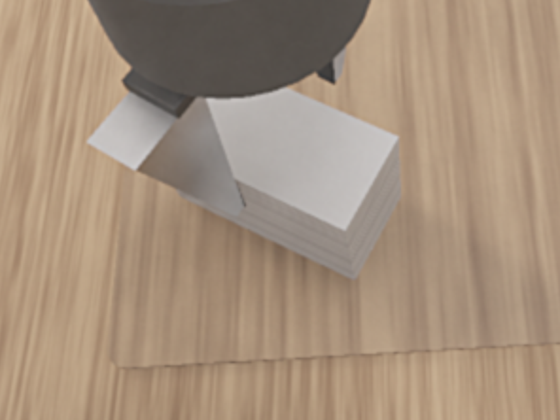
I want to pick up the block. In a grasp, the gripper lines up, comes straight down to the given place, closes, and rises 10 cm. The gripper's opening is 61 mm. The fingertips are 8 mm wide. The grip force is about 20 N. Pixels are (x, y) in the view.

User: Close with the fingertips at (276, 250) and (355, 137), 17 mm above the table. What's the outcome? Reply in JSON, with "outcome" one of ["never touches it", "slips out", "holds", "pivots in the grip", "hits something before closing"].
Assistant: {"outcome": "holds"}
